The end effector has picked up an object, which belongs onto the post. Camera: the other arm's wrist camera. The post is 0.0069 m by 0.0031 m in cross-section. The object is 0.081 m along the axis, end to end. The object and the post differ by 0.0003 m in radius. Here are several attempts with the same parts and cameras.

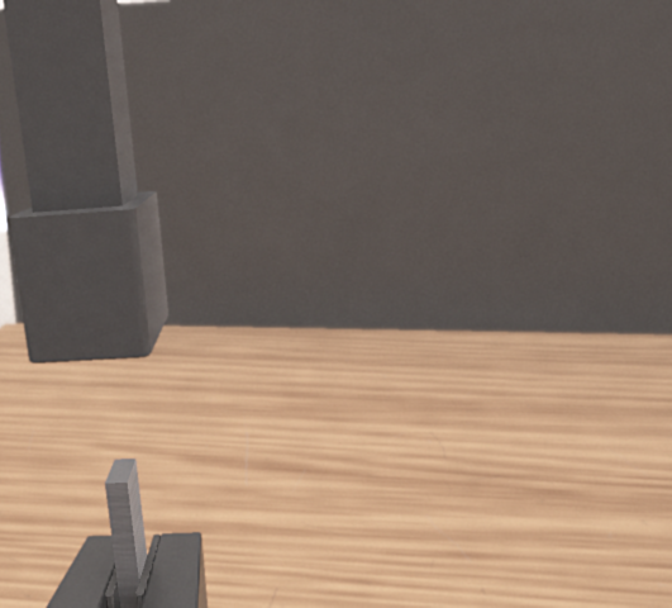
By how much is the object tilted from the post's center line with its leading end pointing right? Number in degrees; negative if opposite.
0

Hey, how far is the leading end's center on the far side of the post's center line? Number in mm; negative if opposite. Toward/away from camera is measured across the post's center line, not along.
0.0

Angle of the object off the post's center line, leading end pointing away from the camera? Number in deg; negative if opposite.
0
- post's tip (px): [120, 470]
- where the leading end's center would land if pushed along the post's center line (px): [120, 470]

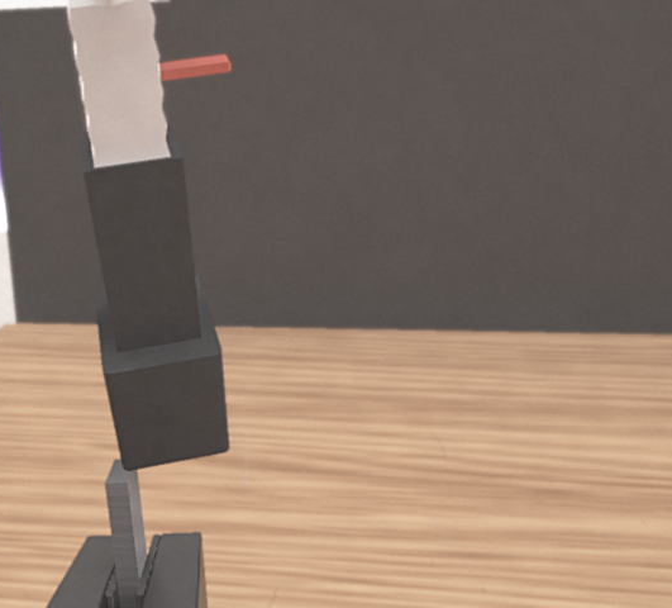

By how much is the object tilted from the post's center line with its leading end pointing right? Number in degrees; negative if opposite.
3

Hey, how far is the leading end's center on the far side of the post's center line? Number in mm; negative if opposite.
7.0

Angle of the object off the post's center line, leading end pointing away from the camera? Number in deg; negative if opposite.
20
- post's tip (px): [120, 470]
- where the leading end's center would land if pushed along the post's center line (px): [170, 441]

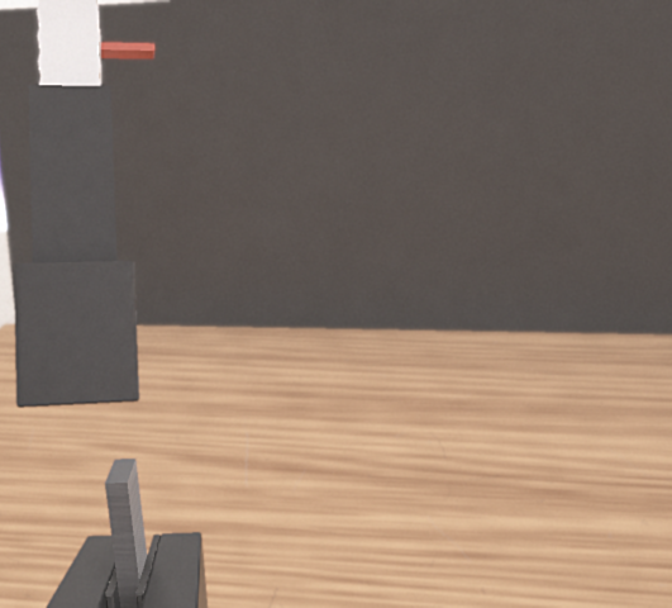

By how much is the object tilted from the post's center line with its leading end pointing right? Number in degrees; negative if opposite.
-5

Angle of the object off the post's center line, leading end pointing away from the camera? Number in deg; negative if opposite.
-21
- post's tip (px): [120, 470]
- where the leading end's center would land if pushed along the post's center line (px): [89, 472]

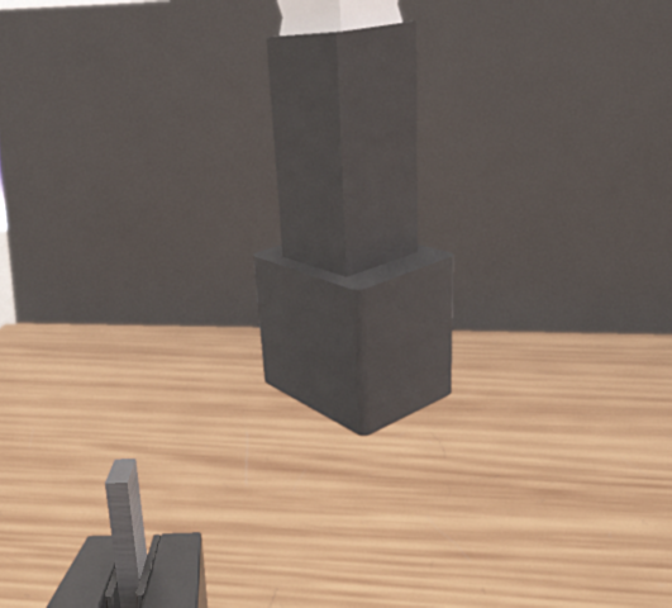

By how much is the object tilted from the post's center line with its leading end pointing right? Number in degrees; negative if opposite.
2

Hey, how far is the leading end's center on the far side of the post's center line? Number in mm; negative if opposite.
-5.5

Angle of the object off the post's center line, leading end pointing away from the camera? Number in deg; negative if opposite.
7
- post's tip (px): [120, 470]
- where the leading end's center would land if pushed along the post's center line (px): [356, 472]

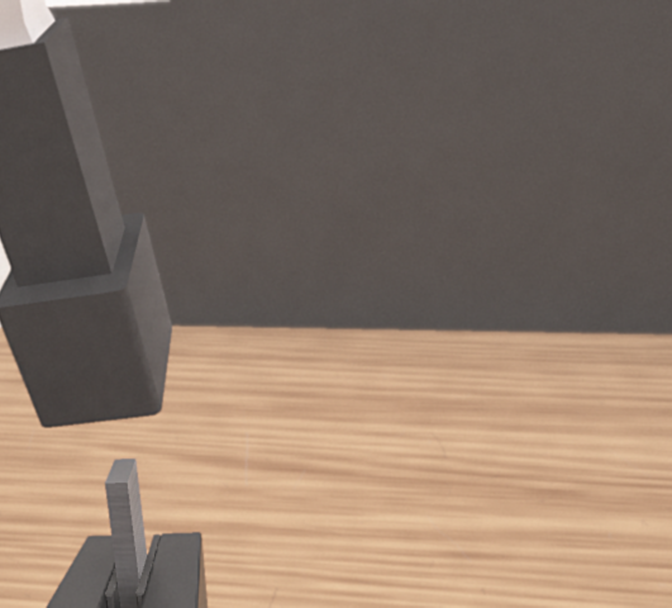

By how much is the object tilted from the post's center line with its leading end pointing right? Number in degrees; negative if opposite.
9

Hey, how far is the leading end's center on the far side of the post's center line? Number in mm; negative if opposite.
-2.7

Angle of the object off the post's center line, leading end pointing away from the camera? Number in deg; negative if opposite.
16
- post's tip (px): [120, 470]
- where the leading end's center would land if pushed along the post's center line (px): [124, 479]

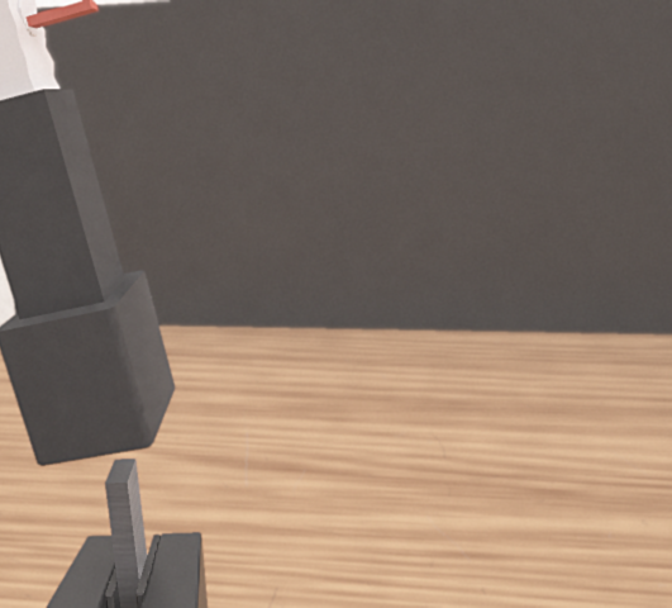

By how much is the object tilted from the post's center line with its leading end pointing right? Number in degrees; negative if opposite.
9

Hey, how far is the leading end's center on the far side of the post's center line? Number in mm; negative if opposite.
-2.4

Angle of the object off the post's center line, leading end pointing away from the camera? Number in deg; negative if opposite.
-2
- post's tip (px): [120, 470]
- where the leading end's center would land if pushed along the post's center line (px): [118, 478]

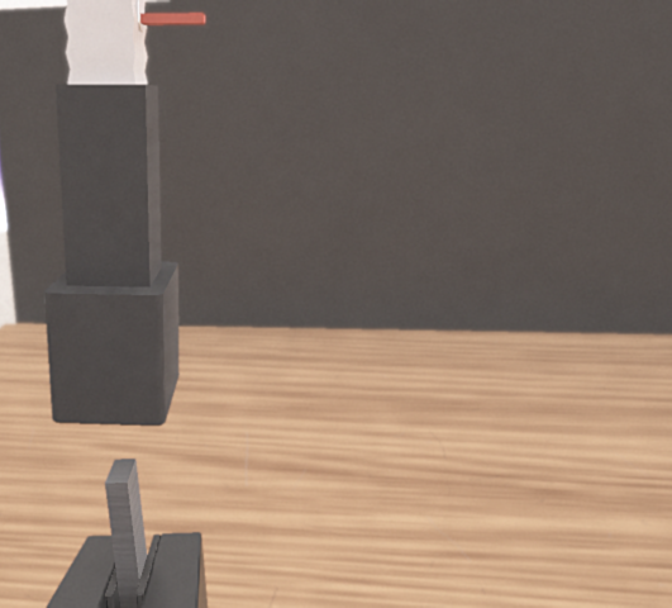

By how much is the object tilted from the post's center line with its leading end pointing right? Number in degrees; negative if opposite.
-4

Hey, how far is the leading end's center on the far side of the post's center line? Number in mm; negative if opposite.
5.1

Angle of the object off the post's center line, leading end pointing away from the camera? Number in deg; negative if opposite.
2
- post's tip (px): [120, 470]
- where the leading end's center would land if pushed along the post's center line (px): [127, 453]
